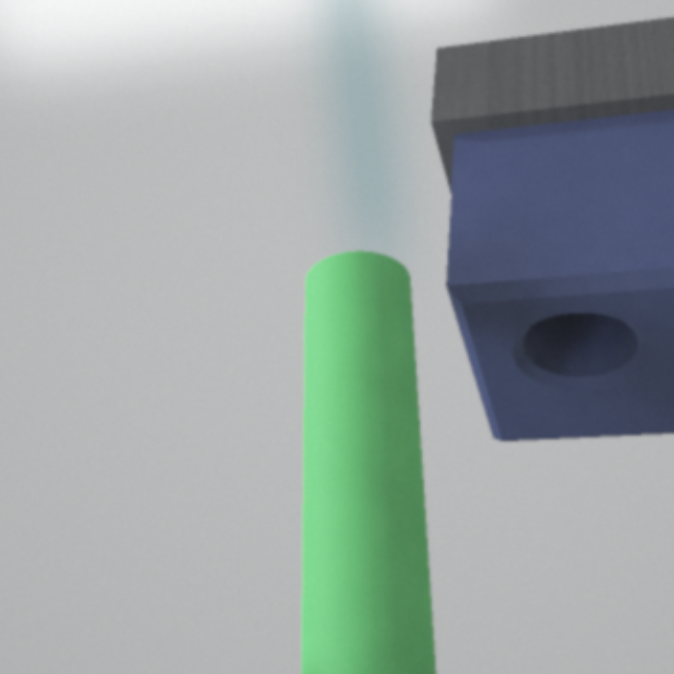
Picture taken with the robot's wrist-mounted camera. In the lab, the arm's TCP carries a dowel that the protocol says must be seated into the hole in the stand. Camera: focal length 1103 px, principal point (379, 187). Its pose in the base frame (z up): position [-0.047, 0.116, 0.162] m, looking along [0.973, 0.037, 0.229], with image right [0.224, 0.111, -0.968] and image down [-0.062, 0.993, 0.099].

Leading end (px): (358, 282)
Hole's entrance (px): (580, 353)
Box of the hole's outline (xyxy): [522, 319, 638, 385]
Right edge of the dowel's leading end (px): (410, 279)
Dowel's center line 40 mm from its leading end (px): (367, 622)
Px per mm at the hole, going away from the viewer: 4.4
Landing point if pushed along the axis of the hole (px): (361, 256)

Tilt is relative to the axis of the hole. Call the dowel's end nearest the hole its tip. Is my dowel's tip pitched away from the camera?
No.

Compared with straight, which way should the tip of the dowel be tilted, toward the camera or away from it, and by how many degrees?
Away from the camera, 4°

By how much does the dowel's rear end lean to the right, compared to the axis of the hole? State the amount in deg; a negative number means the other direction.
+7

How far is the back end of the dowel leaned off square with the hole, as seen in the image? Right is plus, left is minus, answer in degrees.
7°

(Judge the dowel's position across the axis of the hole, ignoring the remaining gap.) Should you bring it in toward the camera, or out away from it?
Out away from it

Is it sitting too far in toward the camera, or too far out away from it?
Too far in toward the camera

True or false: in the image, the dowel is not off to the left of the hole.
False

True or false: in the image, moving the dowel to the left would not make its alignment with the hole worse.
False

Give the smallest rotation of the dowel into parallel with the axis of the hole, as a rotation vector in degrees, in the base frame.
[4, 4, 5]

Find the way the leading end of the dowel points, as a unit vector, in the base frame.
[0.67, -0.74, 0.11]

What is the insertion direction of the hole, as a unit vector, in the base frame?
[0.73, -0.68, 0.00]
